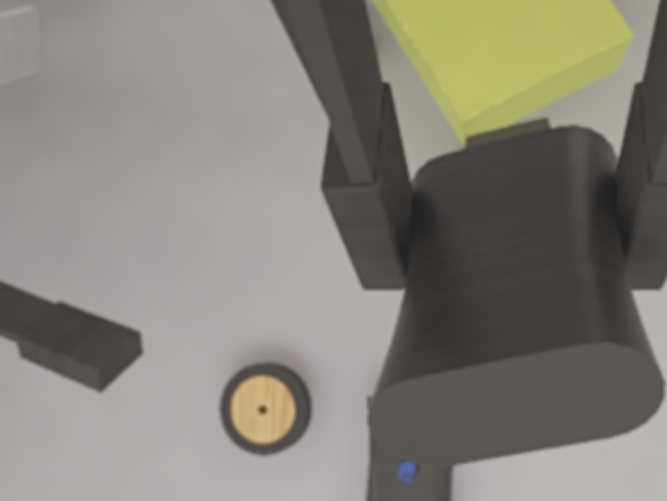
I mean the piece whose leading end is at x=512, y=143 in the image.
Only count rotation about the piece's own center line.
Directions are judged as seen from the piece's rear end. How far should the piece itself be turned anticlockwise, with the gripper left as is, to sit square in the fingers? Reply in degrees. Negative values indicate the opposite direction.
-15

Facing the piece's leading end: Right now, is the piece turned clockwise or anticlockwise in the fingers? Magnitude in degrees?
Clockwise, 15°

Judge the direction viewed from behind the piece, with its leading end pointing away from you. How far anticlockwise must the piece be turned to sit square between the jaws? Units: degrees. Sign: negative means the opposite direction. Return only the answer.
-15

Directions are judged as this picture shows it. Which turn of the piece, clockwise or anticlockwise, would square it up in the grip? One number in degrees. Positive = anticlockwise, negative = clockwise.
-15
